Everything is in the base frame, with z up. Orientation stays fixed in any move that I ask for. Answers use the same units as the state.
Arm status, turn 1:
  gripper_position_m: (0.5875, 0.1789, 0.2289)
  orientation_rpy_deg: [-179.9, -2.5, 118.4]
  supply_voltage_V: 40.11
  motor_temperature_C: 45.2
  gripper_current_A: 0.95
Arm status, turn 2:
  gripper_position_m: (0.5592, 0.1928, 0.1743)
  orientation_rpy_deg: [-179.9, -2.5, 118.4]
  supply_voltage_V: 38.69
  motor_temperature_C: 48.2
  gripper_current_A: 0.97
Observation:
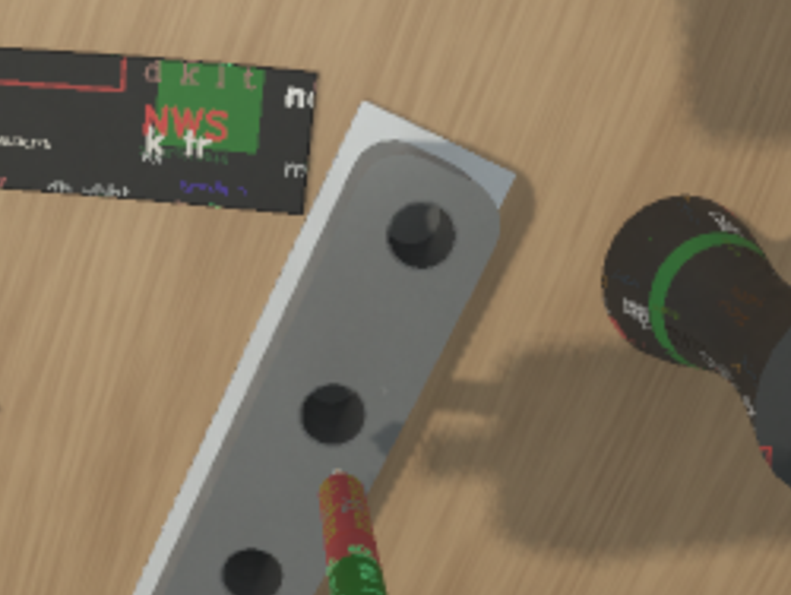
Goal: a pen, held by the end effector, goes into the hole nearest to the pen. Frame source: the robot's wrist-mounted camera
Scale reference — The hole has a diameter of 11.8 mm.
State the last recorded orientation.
[-179.9, -2.5, 118.4]
